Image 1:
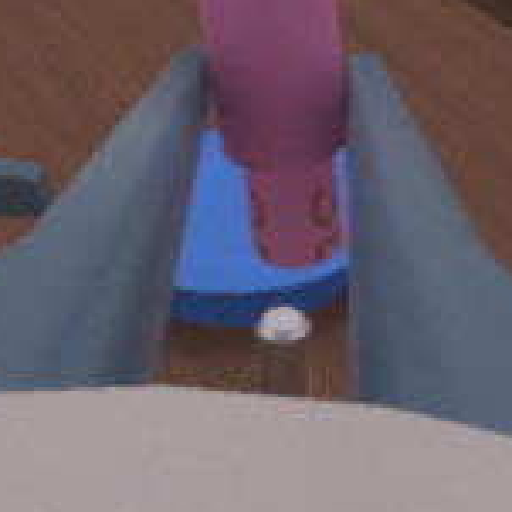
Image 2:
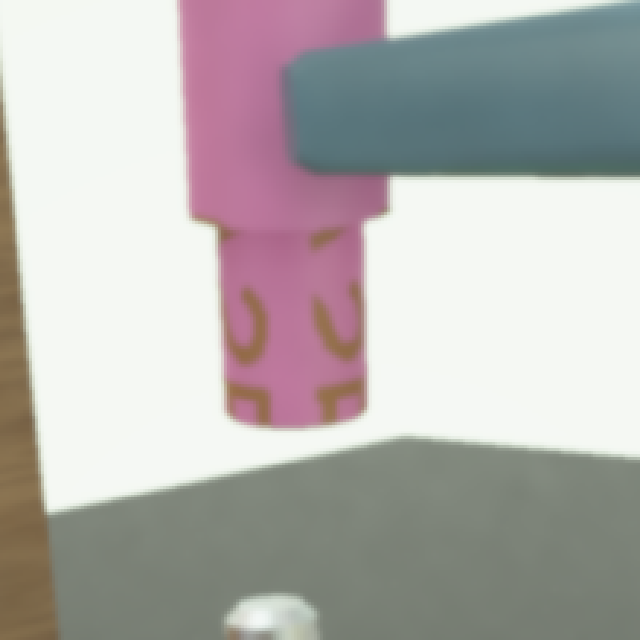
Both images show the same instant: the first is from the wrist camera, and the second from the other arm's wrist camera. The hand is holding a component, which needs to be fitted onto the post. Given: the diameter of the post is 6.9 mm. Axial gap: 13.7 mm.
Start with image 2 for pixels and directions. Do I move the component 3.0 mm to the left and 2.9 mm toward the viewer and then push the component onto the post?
No. Tilt the component's upper end 6.0° away from the viewer, pivoting on its leading end. Then make that move, and slide it straight on.
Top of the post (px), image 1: (283, 318)
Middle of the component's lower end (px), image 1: (299, 244)
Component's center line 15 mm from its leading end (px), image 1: (285, 136)
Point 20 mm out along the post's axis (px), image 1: (282, 184)
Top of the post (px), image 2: (269, 604)
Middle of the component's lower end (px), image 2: (296, 412)
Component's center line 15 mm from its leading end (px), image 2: (289, 208)
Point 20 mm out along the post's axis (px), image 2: (249, 334)
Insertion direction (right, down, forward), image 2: [0.06, 0.96, 0.27]
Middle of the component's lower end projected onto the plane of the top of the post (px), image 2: (309, 592)
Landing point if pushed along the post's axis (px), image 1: (298, 336)
